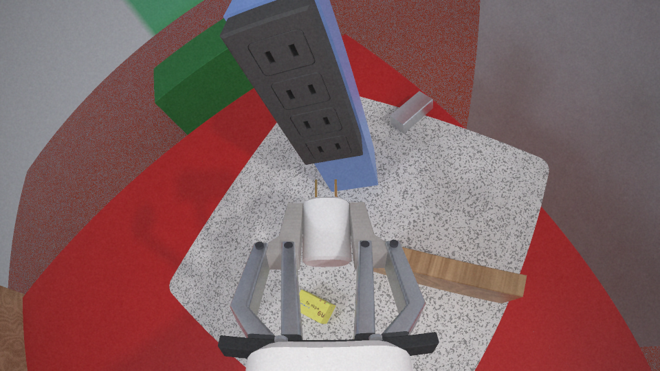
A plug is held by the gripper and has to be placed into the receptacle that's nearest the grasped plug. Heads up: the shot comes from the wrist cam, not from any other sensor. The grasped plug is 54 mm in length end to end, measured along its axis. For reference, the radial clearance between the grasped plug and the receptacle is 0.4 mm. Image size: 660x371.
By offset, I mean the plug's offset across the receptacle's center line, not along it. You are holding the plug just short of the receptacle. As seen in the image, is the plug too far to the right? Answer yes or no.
No
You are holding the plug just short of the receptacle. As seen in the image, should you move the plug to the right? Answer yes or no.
Yes
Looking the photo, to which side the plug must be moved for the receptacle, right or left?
Right
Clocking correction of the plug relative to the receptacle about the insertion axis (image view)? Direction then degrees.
CCW 16 deg
